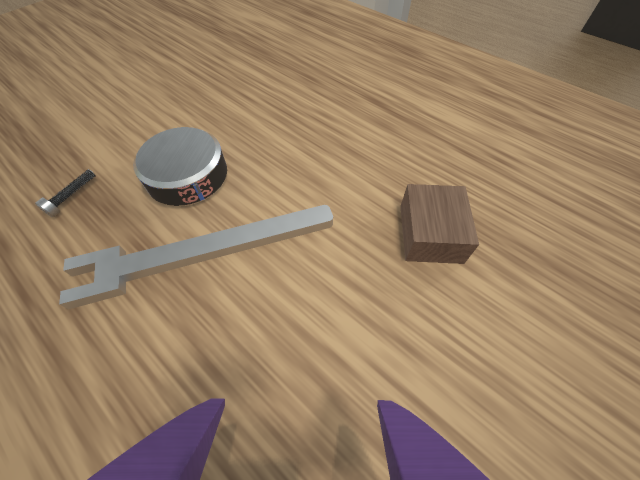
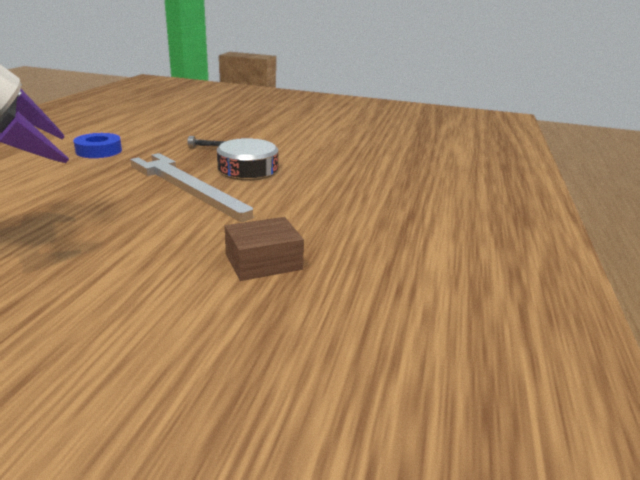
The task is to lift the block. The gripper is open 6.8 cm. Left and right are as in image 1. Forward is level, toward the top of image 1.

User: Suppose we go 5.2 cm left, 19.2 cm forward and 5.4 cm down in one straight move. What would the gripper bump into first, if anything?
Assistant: Nothing
